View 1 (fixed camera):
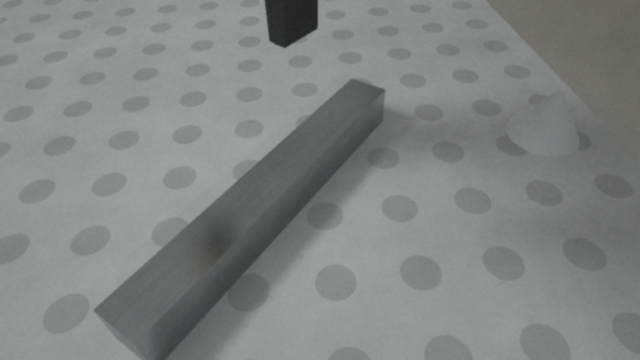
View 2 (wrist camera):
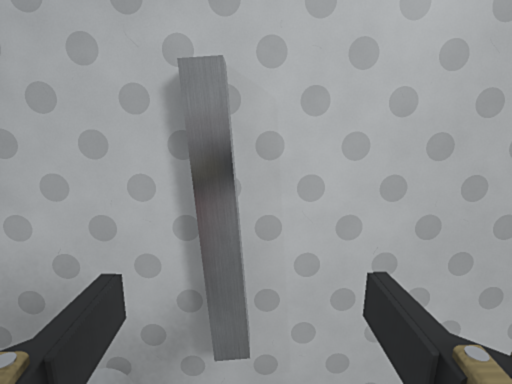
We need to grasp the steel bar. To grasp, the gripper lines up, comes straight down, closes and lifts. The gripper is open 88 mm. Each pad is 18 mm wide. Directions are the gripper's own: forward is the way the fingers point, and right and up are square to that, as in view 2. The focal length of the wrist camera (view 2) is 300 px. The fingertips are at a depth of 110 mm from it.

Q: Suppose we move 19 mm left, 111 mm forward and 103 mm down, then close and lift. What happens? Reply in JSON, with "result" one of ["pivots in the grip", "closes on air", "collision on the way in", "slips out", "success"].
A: {"result": "pivots in the grip"}

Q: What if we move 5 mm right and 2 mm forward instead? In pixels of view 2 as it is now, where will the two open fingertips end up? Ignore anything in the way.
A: [140, 293] and [376, 291]

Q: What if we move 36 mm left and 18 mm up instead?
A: [13, 250] and [267, 249]
